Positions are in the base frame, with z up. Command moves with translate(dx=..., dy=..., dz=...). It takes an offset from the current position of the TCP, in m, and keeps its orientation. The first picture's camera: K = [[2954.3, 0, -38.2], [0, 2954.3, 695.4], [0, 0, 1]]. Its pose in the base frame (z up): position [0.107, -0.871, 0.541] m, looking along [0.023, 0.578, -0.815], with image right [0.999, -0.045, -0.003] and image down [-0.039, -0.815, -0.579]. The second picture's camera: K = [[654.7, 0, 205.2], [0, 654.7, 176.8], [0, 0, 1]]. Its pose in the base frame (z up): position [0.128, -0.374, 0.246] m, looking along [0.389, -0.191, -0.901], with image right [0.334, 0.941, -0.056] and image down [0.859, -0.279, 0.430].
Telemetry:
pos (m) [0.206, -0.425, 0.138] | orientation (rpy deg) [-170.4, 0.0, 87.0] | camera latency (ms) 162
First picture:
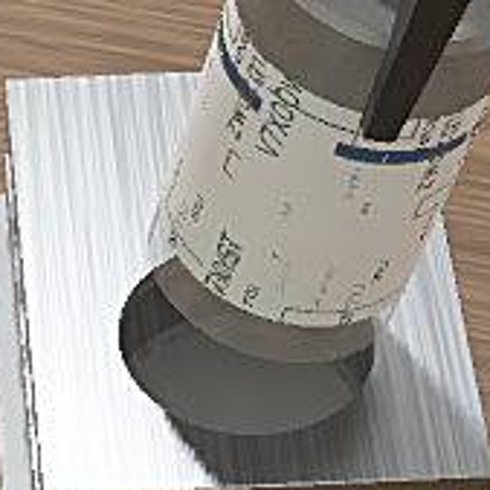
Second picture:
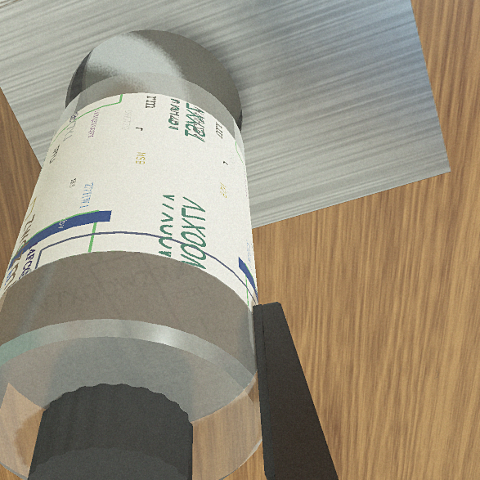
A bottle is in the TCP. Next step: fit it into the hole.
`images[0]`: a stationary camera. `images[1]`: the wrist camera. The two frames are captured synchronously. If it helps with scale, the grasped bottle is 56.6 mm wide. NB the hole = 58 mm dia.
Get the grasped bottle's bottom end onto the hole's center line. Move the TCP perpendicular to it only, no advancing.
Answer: translate(dx=-0.004, dy=0.000, dz=0.000)

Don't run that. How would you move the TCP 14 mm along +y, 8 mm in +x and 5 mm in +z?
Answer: translate(dx=0.008, dy=0.014, dz=0.005)
